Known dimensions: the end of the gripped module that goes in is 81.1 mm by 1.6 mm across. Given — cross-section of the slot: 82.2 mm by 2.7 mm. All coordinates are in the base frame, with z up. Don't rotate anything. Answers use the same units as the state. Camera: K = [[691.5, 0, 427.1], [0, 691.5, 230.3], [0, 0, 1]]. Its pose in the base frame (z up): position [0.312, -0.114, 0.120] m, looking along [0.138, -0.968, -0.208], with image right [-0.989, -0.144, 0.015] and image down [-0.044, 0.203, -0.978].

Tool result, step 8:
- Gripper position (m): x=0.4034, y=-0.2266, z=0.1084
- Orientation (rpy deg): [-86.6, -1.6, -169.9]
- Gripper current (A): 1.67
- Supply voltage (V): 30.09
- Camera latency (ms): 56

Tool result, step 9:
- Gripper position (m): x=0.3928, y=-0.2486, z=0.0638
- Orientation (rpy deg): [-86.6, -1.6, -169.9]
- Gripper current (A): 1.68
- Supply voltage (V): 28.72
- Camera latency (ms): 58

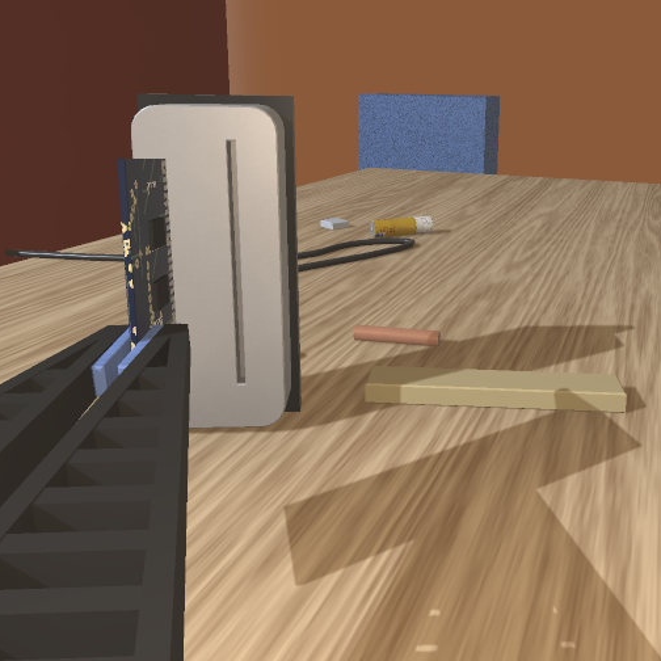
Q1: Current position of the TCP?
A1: x=0.3928, y=-0.2486, z=0.0638
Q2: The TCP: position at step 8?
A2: x=0.4034, y=-0.2266, z=0.1084
